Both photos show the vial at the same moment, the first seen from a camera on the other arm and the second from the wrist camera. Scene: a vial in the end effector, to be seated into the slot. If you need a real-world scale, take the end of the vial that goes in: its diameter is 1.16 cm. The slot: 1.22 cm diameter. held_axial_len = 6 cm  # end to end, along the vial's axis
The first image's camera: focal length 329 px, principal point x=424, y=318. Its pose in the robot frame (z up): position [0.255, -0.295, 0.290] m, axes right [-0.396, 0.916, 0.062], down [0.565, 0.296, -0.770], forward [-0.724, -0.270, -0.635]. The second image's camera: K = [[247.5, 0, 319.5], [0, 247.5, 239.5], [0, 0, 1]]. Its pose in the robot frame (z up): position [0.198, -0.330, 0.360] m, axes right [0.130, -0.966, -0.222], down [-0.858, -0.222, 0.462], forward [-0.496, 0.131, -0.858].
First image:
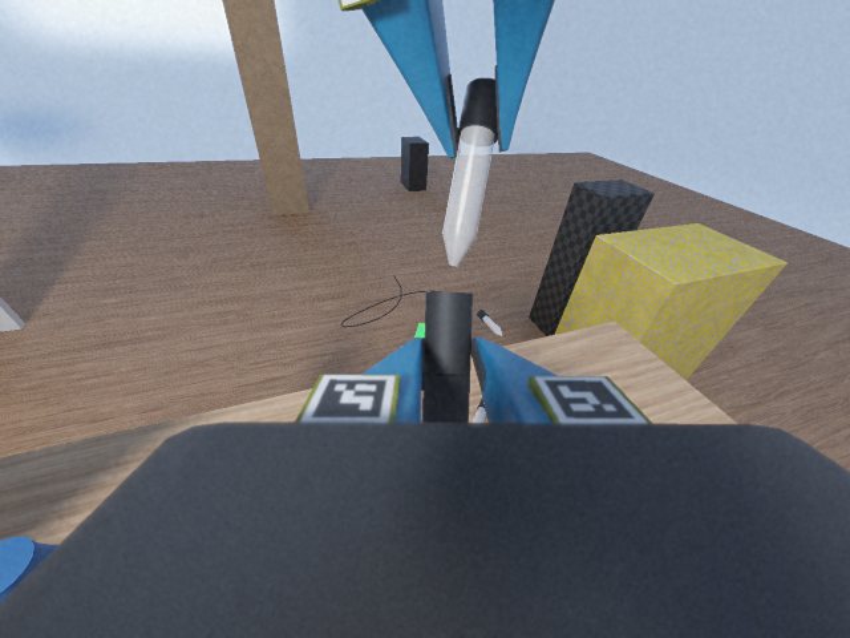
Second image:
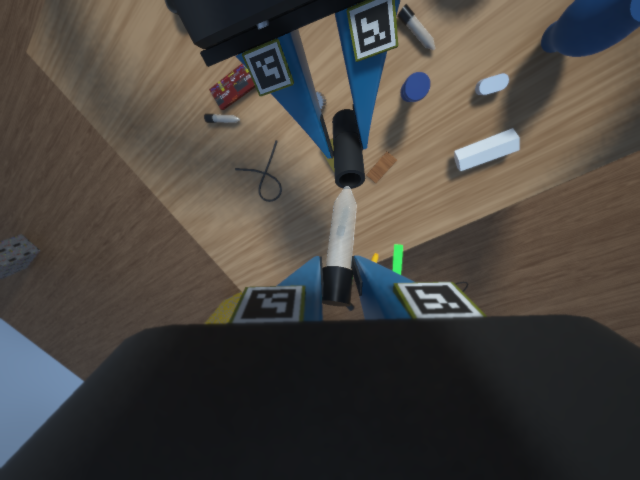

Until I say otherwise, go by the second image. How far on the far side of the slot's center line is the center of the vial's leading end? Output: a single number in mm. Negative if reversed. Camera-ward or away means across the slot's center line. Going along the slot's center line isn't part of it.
-6
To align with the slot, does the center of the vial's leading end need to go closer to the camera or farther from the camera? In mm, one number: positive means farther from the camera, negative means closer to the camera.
6
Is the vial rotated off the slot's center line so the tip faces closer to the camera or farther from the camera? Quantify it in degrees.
closer, 1°
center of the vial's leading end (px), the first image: x=453, y=266
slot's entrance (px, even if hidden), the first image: x=449, y=293
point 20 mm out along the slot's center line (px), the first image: x=450, y=237
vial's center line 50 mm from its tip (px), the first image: x=480, y=121
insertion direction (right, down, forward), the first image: [-0.03, 1.00, 0.00]
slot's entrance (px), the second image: x=349, y=180
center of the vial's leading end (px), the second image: x=347, y=187
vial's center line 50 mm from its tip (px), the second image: x=336, y=281
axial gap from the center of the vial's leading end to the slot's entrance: 9 mm
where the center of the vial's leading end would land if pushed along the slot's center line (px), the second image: x=346, y=173
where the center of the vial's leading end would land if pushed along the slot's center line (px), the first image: x=452, y=292
